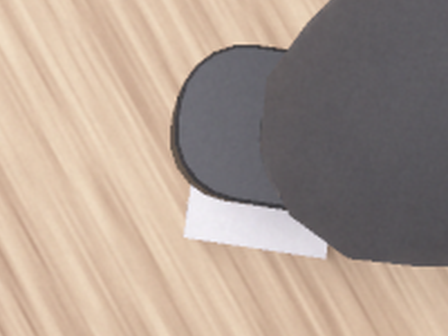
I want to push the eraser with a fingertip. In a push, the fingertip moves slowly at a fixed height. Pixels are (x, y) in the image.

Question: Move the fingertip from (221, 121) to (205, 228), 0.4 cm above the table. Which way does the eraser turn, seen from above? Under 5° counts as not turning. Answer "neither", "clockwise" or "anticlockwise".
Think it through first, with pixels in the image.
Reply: In the image, it goes mostly down.
The center of mass is at (257, 219).
The push's line passes left of the center of mass.
Pushing down, left of the center of mass, turns it counterclockwise.
Answer: anticlockwise
